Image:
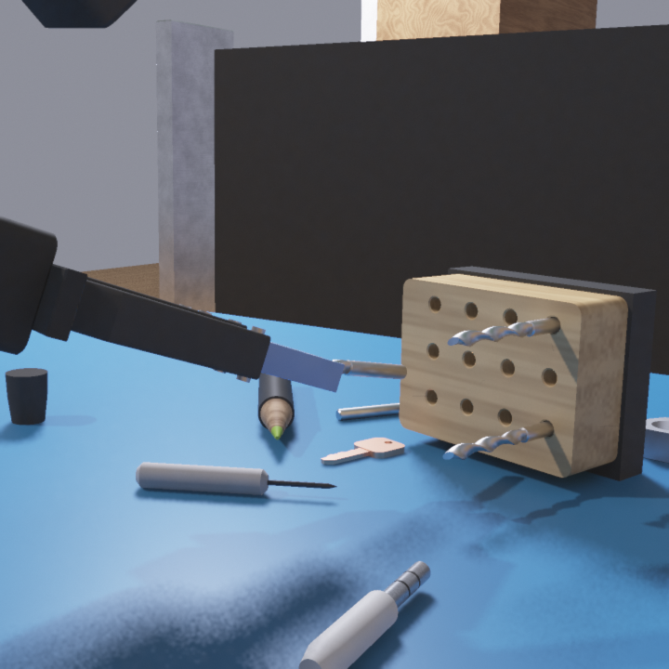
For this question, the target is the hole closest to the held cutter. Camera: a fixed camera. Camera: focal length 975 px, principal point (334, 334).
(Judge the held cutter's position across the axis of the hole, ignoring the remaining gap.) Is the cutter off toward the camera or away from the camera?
away from the camera
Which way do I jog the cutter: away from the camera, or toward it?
toward
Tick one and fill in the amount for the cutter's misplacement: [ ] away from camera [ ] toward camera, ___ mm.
Away from camera, 4.7 mm
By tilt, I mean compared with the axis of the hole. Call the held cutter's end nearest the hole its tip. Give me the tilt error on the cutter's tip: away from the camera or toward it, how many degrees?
Away from the camera, 9°
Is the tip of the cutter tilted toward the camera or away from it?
away
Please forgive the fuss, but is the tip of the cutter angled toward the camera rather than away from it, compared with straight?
No
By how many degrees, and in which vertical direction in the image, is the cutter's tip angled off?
9° down
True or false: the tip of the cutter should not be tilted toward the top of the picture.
False
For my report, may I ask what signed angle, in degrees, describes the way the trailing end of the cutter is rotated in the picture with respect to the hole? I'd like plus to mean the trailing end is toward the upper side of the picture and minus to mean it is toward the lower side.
+9°
